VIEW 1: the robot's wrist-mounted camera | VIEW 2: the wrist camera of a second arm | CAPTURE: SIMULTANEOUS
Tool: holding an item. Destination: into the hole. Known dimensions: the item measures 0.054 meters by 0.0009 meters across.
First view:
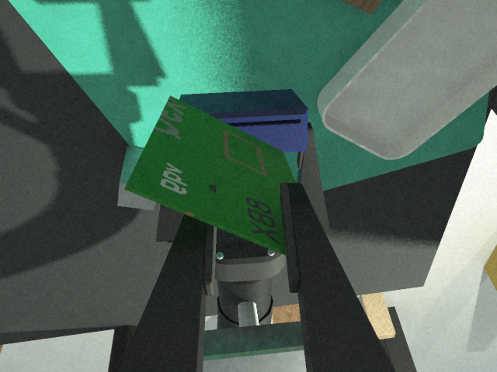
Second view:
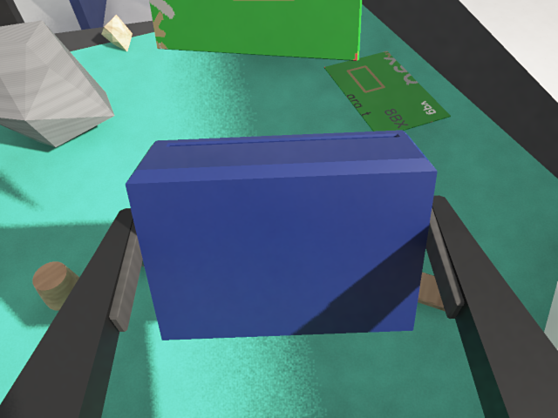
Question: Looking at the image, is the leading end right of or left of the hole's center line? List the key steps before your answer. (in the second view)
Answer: Leading end at [246, 54], hole at [282, 139]
Gap along the axis ≈ 19.0 mm
Pushed straight in, it lands at [252, 133]
Its miss has a component of 30.3 px left
Scale that way ≈ 4.08 px/mm
Offset = 30.3 / 4.08 = 7.4 mm
=> Left
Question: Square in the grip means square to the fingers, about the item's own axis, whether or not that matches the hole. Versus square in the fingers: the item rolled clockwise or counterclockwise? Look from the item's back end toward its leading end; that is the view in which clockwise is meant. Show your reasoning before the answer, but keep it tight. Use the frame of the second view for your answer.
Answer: Across its leading end, its midline runs from [162, 49] to [351, 60]
Square in the fingers, that would run from [135, 58] to [357, 49]
So it's rolled about 30° clockwise
=> Clockwise
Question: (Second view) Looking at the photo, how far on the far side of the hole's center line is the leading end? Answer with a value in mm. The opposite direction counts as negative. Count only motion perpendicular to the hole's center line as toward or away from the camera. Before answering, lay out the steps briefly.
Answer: The second view: leading end at [246, 54], hole at [282, 139]
The first view: leading end at [228, 125], hole at [243, 124]
Let g be the gap along the axis, d the offset away from the second view's camera, and s the offset to the right in the second view
s ≈ -7.4 mm
In the second view it looks 19.8 mm out along the axis: 0.94 g + 0.34 d + 0.01 s = 19.8
In the first view it looks -1.0 mm out along the axis: 0.29 g - 0.95 d + 0.13 s = -1.0
Solving: g = 19.0 mm, d = 5.8 mm
=> 5.8
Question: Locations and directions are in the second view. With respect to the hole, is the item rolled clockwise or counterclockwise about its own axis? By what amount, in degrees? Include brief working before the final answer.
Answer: Across its leading end, its midline runs from [162, 49] to [351, 60]
Matched to the hole, that would run from [135, 58] to [357, 49]
So it's rolled about 30° clockwise
=> Clockwise, 30°
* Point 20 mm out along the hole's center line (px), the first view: [246, 137]
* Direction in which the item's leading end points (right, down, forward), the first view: [-0.07, -0.43, 0.90]
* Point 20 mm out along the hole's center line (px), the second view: [279, 52]
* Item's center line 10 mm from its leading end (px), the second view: [242, 6]
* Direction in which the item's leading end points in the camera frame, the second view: [0.04, 0.87, 0.49]
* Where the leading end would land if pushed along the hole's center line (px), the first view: [227, 113]
